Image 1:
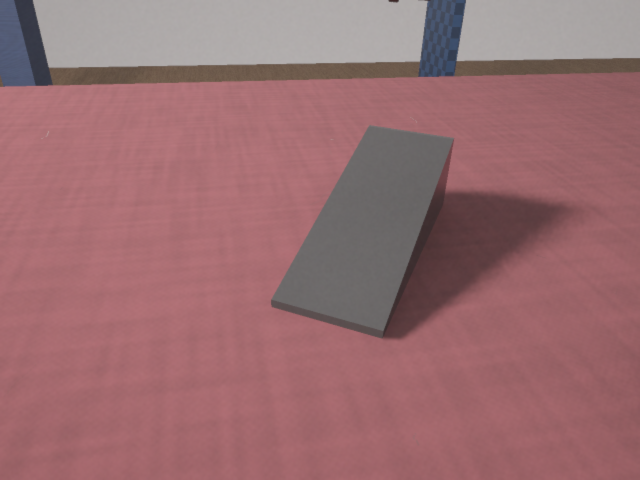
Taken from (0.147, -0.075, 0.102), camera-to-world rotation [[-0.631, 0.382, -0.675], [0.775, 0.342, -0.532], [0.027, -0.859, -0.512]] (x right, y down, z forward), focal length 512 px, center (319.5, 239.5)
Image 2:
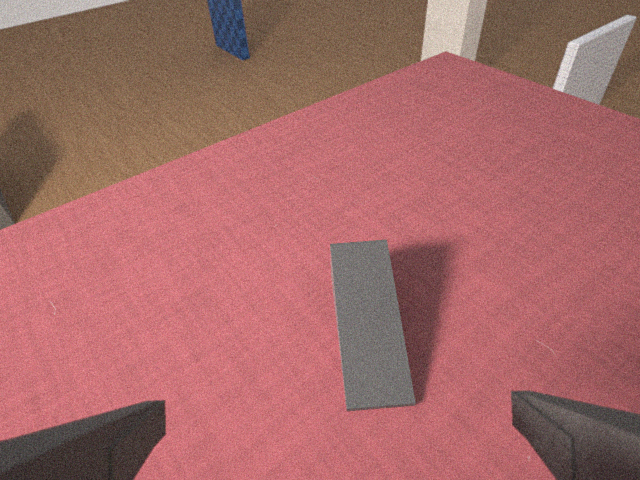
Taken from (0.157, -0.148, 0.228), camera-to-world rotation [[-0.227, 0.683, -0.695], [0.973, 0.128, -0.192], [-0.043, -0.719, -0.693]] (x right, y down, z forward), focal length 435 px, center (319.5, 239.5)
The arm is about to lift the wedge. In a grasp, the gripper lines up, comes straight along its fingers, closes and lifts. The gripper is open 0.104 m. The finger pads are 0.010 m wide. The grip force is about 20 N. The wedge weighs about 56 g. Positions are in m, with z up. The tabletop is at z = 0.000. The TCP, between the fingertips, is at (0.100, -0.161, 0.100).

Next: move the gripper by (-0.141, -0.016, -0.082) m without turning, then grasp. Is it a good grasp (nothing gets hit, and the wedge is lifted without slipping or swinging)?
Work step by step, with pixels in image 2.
Open fingertips: (280, 261) and (437, 255)
Their height above the table: 0.018 m
Way in: clear.
The fingers overlap it by 0.017 m from their tips.
Width at the pads: 0.037 m
Once gripped, the pads press on it head-on.
Weight: about 56 g
Center of mass: (365, 304)
The pads can hold that.
Answer: Yes

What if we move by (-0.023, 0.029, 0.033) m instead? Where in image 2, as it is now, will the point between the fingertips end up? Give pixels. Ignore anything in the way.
(454, 300)

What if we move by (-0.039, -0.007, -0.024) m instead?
(340, 343)

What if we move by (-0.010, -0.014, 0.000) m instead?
(302, 373)

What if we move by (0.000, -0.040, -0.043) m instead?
(238, 441)

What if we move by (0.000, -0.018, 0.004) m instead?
(277, 394)

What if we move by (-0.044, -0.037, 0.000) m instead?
(265, 284)
